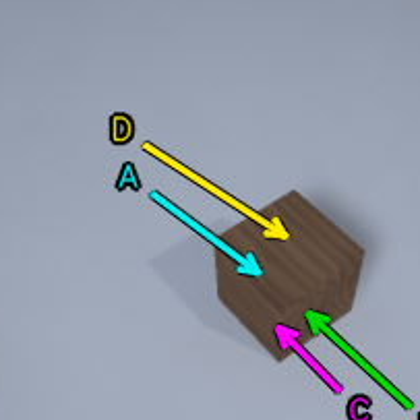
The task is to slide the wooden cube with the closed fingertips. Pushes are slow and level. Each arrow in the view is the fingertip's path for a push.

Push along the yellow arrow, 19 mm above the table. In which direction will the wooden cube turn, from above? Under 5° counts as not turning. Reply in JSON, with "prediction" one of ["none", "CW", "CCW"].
{"prediction": "CW"}
